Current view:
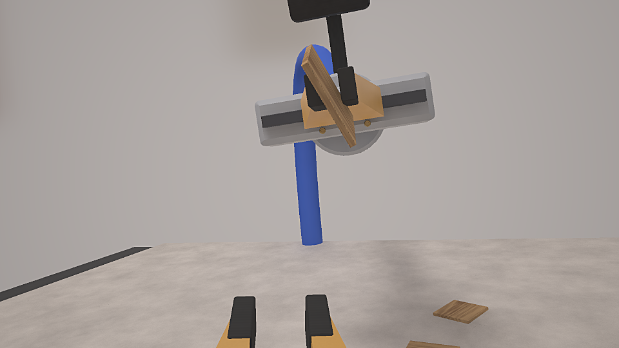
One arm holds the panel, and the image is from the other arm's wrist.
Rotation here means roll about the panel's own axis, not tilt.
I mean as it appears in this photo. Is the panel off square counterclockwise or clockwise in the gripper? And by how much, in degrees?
Counterclockwise, 20°
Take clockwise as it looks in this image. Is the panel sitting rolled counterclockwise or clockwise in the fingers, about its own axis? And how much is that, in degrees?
Counterclockwise, 20°
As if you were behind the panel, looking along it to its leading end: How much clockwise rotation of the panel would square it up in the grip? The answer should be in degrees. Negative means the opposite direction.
-20
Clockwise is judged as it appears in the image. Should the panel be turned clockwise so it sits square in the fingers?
Yes
